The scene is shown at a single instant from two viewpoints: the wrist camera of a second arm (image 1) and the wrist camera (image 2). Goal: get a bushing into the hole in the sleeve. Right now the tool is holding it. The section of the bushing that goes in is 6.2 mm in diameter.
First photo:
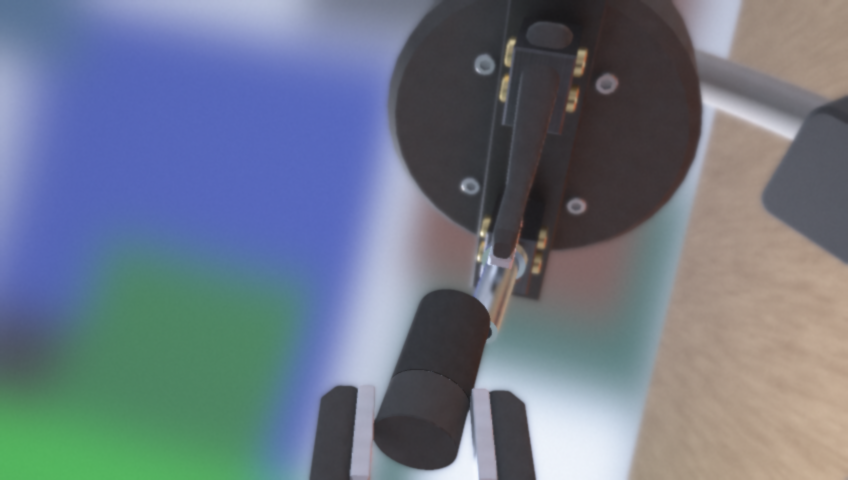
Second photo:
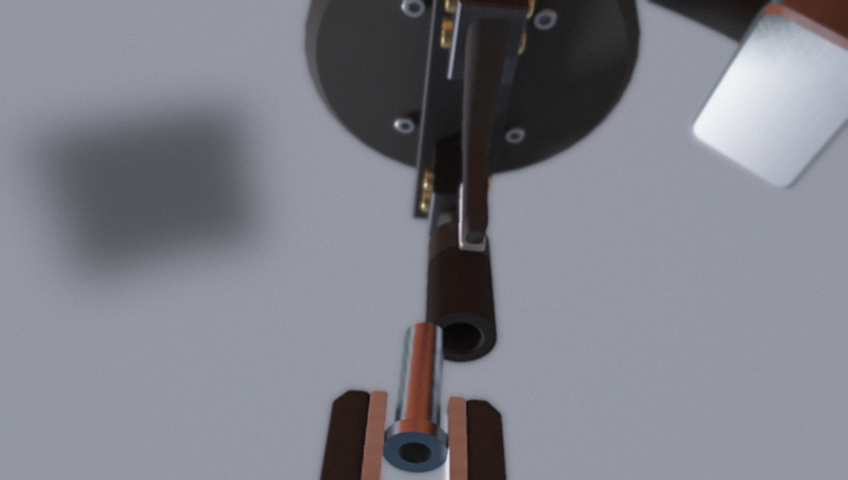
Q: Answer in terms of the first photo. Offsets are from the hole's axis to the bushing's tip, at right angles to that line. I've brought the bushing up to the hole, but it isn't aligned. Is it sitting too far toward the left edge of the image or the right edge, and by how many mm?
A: The right edge, 4.7 mm
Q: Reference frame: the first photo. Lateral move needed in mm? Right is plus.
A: -4.7 mm
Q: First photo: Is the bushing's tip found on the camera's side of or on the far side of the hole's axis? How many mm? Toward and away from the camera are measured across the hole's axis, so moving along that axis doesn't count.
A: far side, 5.6 mm
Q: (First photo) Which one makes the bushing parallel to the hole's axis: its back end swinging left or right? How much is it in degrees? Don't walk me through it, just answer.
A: left, 3°
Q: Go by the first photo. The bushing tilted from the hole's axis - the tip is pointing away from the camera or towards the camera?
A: towards
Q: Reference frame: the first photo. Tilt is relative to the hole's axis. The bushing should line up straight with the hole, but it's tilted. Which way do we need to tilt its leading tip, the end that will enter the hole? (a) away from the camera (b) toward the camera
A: a
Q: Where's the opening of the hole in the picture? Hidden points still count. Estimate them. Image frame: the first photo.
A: (453, 316)
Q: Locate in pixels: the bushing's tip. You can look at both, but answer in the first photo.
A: (479, 330)
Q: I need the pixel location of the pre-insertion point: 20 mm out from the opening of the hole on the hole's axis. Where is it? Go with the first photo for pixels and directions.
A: (477, 239)
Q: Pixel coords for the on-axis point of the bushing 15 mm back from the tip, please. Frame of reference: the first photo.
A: (498, 276)
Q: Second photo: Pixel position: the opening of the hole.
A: (460, 338)
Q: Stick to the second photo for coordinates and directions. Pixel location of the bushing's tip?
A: (424, 337)
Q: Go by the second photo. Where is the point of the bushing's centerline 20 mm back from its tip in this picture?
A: (415, 446)
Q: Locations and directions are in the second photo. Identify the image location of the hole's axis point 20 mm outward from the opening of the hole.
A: (463, 446)
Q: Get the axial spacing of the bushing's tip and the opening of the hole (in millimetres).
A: 4.1 mm
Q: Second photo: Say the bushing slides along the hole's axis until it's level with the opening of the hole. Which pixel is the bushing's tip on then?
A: (425, 317)
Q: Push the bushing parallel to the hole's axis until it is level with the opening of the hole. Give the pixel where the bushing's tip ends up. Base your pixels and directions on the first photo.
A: (475, 348)
